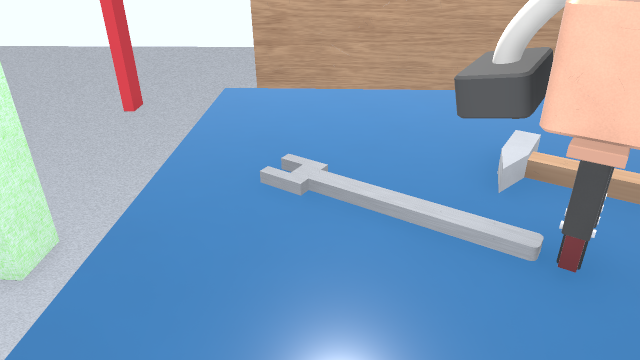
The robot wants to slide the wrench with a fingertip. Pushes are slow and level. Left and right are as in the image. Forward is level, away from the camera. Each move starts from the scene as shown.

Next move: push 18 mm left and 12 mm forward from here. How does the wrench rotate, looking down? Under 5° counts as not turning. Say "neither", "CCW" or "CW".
neither

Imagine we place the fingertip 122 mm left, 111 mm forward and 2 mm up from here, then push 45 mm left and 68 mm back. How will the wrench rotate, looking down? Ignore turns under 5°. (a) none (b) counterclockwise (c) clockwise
b

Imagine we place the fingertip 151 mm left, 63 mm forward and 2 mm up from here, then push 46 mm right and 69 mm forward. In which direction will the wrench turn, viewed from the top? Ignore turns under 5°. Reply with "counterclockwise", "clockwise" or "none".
clockwise
